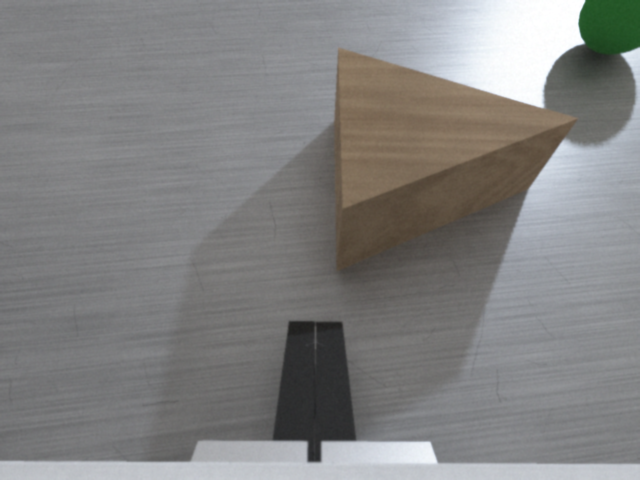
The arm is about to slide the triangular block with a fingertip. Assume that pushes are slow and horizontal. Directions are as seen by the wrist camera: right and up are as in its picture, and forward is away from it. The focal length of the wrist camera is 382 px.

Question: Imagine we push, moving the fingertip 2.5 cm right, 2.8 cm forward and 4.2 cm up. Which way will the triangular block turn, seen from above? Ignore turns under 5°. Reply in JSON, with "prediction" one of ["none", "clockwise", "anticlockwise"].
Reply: {"prediction": "clockwise"}

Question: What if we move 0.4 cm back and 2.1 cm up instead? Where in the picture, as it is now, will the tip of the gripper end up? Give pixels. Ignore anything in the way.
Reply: (315, 268)

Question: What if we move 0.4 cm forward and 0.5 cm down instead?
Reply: (315, 357)

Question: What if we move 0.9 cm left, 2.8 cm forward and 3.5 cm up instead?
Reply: (291, 220)
